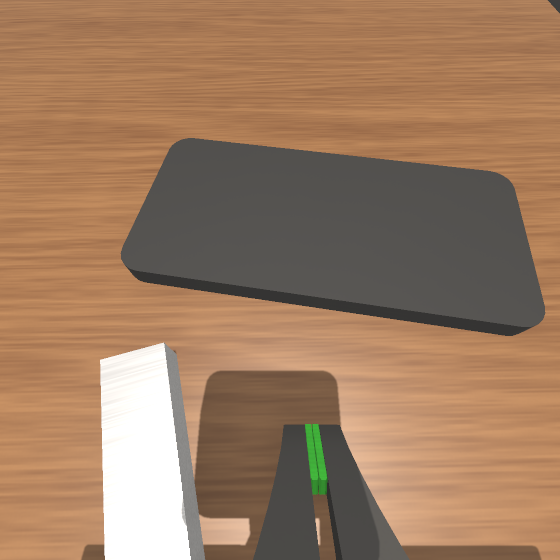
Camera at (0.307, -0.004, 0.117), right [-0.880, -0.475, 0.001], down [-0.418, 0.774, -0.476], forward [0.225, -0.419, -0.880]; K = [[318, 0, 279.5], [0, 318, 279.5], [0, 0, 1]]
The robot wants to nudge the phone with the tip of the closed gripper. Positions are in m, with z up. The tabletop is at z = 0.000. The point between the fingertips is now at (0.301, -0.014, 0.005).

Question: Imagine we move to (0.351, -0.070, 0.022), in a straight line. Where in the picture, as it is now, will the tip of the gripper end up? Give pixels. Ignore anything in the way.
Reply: (261, 217)

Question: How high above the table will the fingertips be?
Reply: 0.022 m

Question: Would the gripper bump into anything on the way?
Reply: No.

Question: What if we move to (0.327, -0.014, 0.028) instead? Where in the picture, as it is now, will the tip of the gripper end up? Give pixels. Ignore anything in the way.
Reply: (232, 375)
